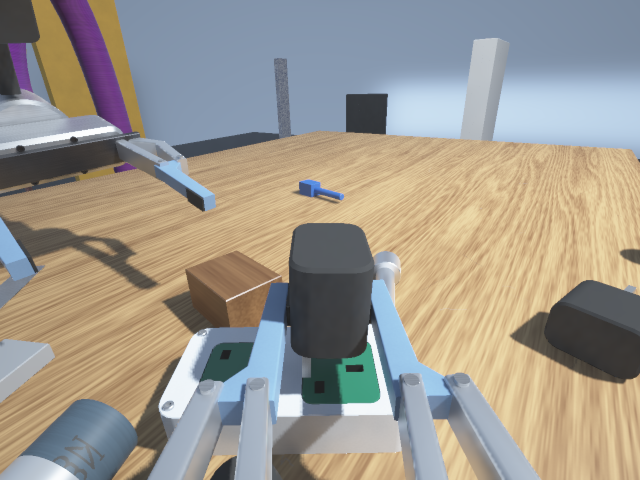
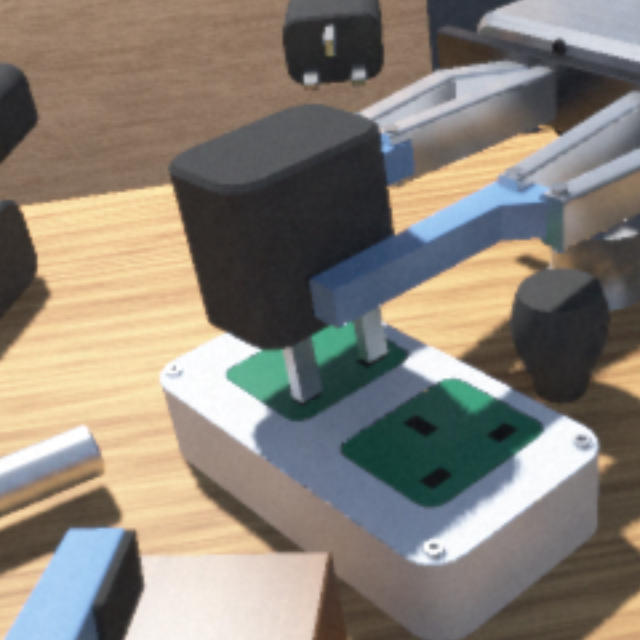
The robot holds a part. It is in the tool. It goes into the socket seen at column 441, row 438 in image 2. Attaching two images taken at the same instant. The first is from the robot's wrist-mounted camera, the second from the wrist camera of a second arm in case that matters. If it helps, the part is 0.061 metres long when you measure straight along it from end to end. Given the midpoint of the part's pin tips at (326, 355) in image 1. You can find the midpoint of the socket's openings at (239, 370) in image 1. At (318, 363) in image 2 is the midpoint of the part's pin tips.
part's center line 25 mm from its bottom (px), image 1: (327, 313)
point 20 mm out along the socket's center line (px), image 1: (234, 337)
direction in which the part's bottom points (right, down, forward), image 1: [-0.01, 0.90, 0.43]
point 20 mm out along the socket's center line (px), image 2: (435, 370)
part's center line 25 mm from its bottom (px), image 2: (301, 278)
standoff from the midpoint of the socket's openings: 5 mm
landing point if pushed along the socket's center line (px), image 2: (320, 378)
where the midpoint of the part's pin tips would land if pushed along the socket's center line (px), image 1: (326, 363)

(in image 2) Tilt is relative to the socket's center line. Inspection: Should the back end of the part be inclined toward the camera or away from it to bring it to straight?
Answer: The back end should be inclined 2° toward the camera.

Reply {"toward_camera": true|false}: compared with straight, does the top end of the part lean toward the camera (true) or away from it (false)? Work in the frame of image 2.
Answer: {"toward_camera": false}

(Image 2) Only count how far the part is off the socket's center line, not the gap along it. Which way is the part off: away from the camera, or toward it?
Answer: away

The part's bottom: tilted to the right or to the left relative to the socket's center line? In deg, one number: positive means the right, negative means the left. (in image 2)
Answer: 1

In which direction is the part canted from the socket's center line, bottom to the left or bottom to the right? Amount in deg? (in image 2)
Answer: right, 1°
